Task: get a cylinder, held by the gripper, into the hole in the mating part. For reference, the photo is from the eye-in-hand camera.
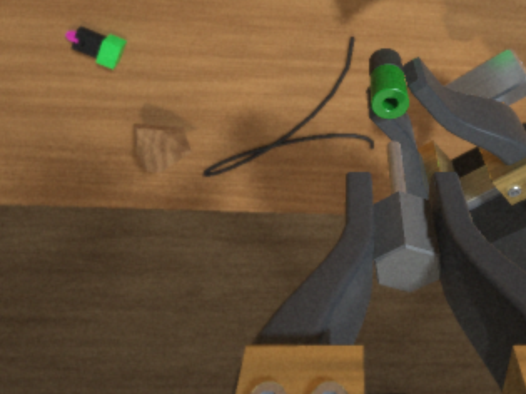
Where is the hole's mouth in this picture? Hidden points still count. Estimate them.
(390, 104)
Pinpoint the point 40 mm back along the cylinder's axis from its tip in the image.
(407, 266)
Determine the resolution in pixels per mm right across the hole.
3.1
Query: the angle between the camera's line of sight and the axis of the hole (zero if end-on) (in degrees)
37°
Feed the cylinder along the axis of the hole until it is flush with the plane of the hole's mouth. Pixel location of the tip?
(389, 115)
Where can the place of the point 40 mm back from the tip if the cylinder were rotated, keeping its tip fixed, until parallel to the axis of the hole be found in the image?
(407, 266)
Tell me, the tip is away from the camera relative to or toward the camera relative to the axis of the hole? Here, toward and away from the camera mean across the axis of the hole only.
Away
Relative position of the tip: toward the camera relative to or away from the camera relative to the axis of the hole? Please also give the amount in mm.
Away, 4.6 mm
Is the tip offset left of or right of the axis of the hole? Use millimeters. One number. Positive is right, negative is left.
-0.6
